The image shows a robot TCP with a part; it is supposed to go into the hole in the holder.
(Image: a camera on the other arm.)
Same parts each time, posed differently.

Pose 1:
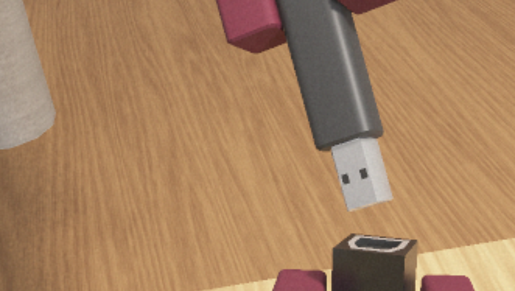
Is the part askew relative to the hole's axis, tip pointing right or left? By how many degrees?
Right, 18 degrees

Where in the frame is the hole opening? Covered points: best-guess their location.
x=376, y=244

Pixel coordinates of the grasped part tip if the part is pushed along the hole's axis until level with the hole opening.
x=366, y=252

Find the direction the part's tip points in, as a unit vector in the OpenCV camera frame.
[0.26, 0.96, 0.01]

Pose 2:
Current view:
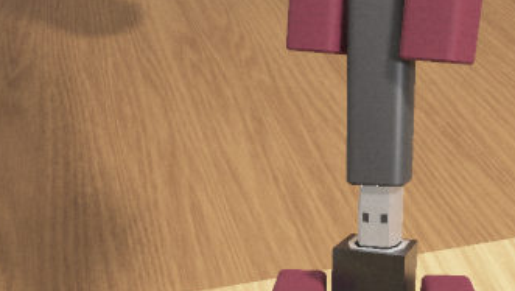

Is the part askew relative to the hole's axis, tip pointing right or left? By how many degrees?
Right, 2 degrees

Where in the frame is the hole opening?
x=376, y=244

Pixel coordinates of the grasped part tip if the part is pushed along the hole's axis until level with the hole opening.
x=378, y=244

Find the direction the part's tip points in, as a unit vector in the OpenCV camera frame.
[0.00, 0.97, 0.24]

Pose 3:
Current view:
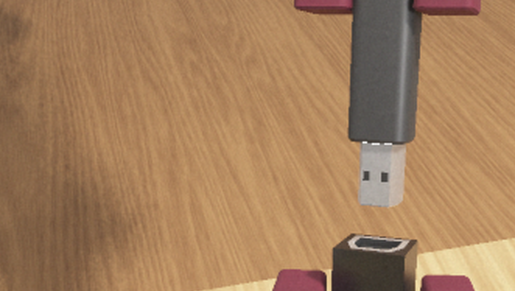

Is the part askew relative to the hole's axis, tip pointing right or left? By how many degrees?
0 degrees

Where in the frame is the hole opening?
x=376, y=244

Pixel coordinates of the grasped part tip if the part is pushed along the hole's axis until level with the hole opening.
x=376, y=244

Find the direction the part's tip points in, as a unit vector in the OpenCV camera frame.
[-0.03, 0.97, 0.24]

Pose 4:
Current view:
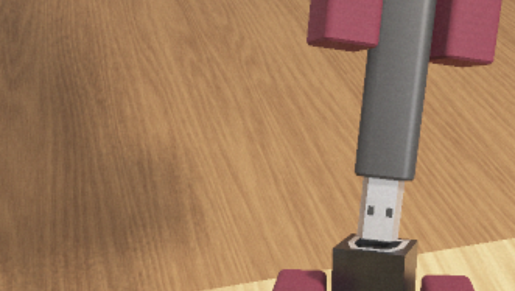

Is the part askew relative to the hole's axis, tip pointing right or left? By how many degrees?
Left, 4 degrees

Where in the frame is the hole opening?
x=376, y=244

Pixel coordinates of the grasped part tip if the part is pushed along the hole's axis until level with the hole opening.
x=376, y=243

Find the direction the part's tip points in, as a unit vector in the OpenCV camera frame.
[-0.10, 0.98, 0.16]
